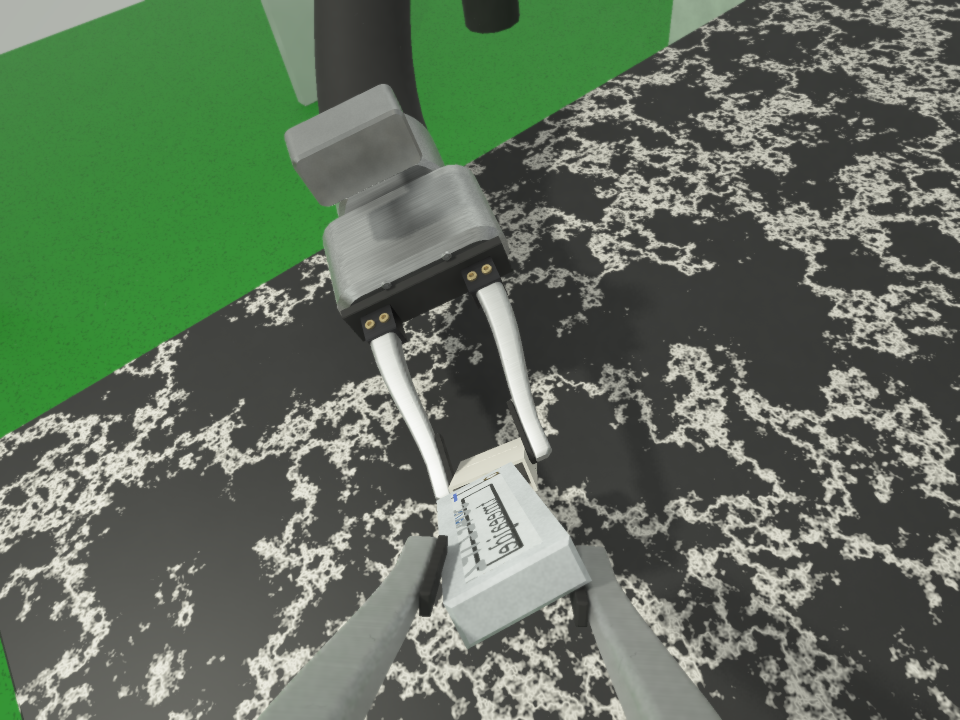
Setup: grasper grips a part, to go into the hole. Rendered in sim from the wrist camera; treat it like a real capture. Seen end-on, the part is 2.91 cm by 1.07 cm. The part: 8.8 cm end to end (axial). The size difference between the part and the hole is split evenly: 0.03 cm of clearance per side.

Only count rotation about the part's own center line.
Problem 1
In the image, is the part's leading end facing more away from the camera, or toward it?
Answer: Away
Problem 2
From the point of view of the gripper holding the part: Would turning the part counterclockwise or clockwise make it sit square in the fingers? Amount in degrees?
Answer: Clockwise, 29°
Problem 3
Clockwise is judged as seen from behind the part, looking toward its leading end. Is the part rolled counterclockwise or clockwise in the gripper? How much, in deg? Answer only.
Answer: Counterclockwise, 29°
